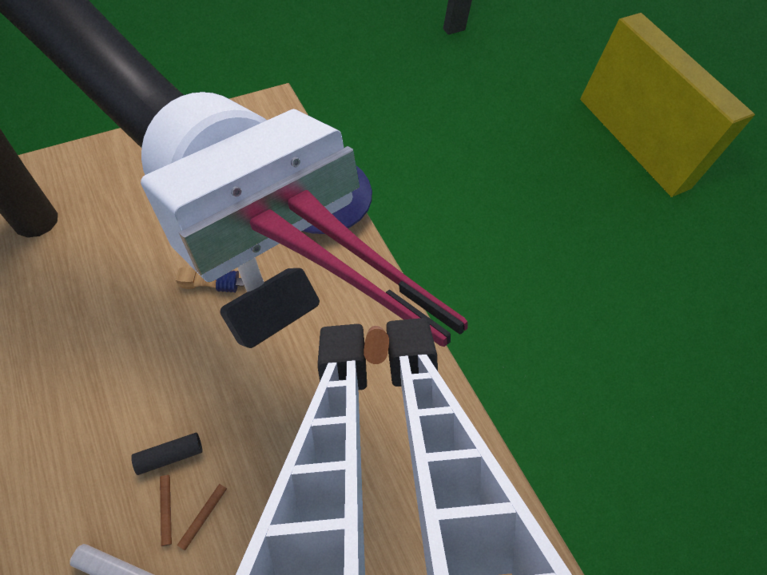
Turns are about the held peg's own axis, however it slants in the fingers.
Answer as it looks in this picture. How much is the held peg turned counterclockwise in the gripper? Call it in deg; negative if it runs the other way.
-12
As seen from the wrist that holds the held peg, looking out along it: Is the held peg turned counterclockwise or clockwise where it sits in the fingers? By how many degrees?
clockwise, 12°
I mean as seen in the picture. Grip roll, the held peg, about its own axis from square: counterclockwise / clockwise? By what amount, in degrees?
clockwise, 12°
